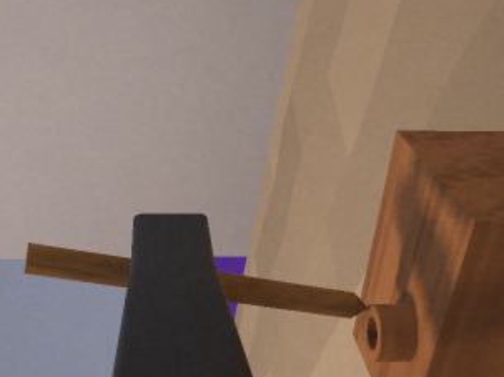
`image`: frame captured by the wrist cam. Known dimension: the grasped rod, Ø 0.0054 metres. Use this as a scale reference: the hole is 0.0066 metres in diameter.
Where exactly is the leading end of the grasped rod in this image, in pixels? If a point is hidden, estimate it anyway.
(364, 307)
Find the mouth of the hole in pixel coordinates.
(370, 333)
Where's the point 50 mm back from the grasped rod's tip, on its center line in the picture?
(123, 272)
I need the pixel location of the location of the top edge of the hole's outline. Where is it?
(370, 316)
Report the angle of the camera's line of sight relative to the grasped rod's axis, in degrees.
57°
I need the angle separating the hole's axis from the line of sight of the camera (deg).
71°
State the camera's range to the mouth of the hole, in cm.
13.0 cm
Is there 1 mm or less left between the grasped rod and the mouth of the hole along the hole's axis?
yes
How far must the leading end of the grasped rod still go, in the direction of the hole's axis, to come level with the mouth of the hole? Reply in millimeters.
0 mm
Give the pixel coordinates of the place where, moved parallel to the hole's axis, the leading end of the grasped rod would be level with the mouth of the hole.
(366, 307)
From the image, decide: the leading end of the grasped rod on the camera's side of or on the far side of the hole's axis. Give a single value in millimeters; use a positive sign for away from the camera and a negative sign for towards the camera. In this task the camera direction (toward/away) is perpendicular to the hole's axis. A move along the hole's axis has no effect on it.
2
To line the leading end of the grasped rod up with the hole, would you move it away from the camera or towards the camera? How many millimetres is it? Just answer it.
towards, 2 mm
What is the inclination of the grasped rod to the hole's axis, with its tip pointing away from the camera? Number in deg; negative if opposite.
15
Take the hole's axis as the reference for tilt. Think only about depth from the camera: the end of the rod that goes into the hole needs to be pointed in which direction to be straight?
Toward the camera
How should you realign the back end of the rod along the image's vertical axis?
Tilt it down
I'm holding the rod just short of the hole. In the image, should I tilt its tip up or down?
Up
